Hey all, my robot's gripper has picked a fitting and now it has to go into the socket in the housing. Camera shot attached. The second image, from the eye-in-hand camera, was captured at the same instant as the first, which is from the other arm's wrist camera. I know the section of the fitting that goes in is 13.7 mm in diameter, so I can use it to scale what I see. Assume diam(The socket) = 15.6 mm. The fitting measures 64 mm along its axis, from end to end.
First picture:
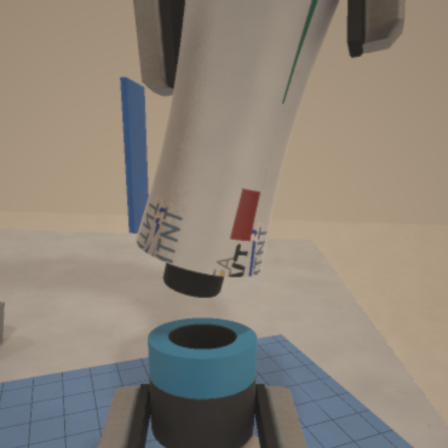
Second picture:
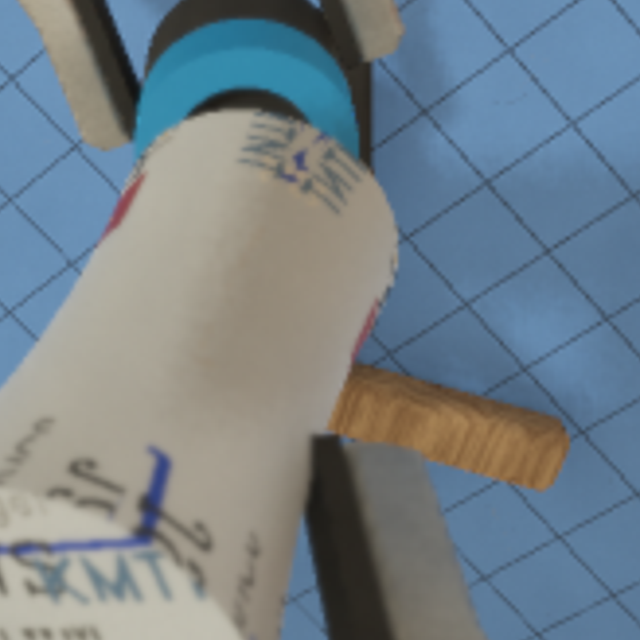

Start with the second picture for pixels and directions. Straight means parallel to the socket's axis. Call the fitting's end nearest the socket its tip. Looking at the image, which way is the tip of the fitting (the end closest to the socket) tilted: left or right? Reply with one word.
right
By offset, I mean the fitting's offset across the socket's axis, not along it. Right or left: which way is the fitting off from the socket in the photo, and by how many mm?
Right, 3 mm
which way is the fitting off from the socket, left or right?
right
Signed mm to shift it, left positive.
3 mm
